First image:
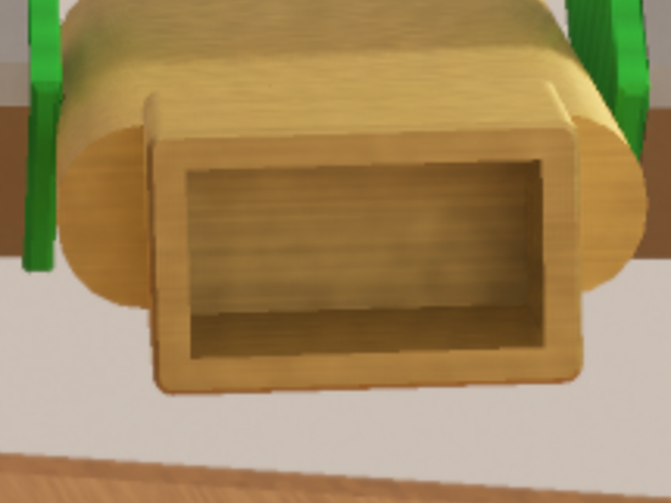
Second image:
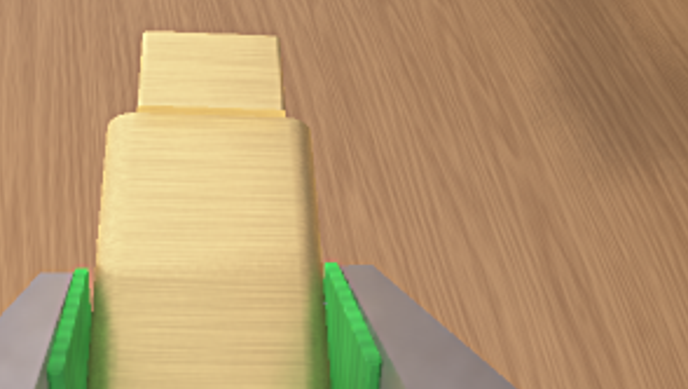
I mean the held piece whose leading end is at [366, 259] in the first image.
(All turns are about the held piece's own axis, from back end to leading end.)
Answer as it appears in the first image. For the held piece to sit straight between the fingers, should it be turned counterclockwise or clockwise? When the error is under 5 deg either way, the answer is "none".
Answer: none
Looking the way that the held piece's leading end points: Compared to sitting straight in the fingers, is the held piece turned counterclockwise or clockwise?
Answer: clockwise
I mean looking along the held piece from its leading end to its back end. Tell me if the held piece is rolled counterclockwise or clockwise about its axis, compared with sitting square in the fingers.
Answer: counterclockwise
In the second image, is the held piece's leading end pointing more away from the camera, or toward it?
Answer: away
